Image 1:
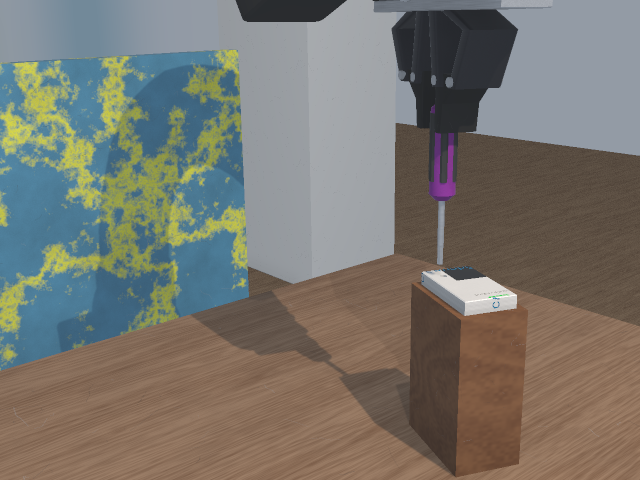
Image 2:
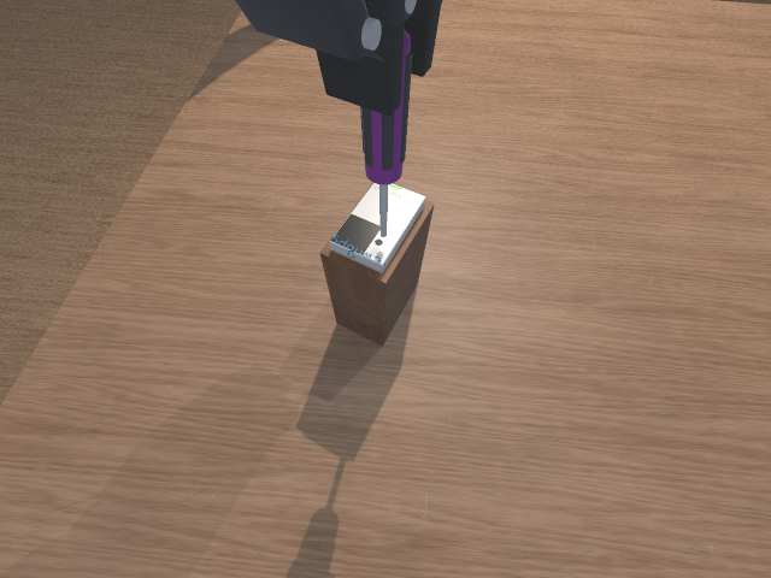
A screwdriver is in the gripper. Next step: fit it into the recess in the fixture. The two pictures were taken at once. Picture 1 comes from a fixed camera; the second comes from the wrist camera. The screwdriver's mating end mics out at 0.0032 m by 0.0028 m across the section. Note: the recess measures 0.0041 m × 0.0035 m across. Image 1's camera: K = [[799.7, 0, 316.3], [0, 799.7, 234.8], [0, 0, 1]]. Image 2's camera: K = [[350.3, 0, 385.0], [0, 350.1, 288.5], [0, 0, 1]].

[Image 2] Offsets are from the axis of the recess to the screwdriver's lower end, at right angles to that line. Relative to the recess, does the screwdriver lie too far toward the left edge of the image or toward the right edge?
It lies too far toward the right edge.
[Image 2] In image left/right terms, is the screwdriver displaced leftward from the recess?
No
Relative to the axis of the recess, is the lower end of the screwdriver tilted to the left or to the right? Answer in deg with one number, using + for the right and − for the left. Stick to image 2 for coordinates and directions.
1
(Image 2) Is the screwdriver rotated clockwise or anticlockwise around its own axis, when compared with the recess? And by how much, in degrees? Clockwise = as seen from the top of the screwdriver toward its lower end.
Hard to tell from this view: probably between 17° clockwise and 27° anticlockwise. I'd look again from closer, or from another side.
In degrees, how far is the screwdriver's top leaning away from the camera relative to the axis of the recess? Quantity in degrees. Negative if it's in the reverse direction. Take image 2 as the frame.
-1
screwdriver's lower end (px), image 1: (439, 263)
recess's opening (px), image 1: (443, 275)
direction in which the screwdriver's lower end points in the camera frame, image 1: [0.01, 0.97, 0.26]
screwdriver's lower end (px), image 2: (383, 235)
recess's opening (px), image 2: (378, 242)
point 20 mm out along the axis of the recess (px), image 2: (379, 213)
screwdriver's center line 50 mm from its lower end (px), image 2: (384, 140)
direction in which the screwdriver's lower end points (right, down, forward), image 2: [-0.01, 0.48, 0.88]
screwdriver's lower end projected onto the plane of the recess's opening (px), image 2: (383, 244)
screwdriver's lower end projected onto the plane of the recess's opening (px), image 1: (439, 276)
